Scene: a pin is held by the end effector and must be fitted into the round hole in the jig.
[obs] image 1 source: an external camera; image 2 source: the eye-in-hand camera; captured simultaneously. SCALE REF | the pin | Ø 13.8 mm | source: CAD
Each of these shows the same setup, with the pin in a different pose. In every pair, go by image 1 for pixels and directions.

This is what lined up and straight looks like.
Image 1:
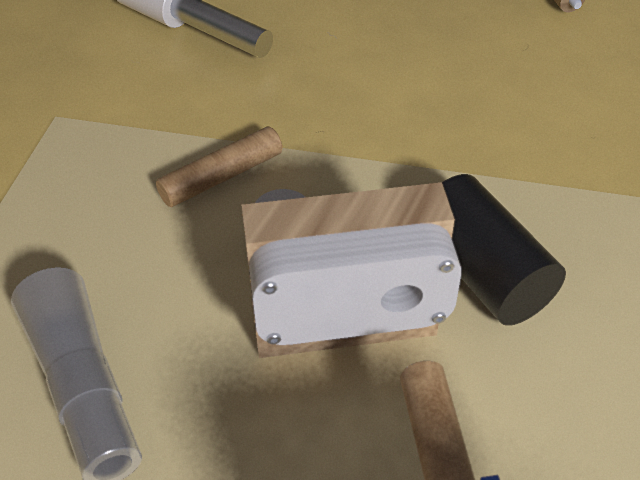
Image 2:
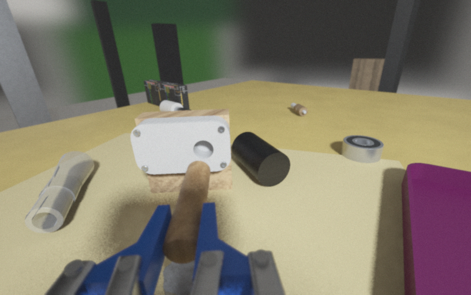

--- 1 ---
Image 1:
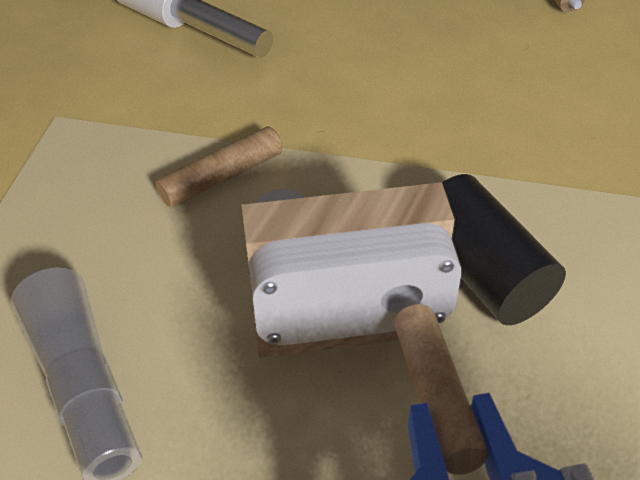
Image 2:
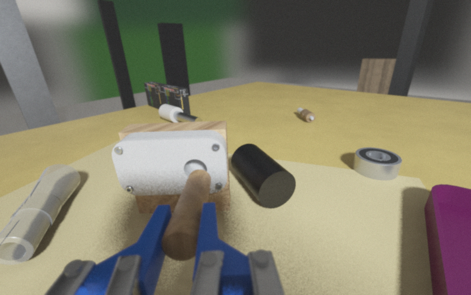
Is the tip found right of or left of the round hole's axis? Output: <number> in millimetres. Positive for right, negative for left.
2.2
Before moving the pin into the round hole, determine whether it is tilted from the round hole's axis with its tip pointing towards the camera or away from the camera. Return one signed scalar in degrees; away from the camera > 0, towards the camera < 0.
8
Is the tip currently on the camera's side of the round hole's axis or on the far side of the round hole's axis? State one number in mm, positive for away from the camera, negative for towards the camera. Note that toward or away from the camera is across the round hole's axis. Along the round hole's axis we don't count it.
4.3
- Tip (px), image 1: [413, 317]
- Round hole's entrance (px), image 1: [401, 298]
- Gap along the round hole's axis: 5.5 mm

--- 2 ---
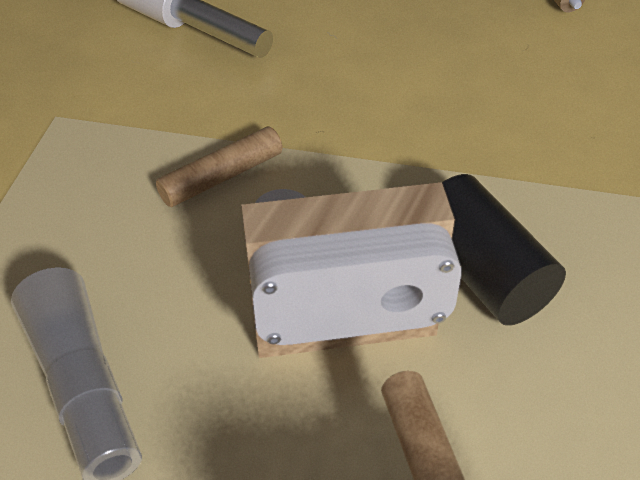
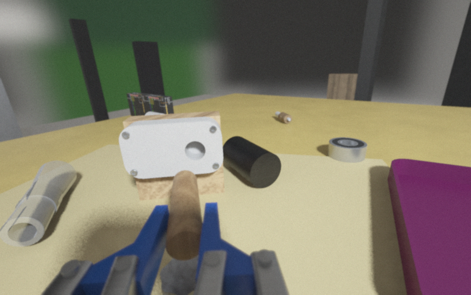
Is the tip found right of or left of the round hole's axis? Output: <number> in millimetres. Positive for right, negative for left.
-6.9
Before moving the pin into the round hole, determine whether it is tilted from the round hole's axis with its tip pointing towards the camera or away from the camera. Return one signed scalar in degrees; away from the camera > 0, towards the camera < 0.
3
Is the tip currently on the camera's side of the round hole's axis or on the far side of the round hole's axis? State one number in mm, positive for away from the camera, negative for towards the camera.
6.8
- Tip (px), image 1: [401, 383]
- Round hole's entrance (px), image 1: [401, 298]
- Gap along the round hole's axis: 27.0 mm
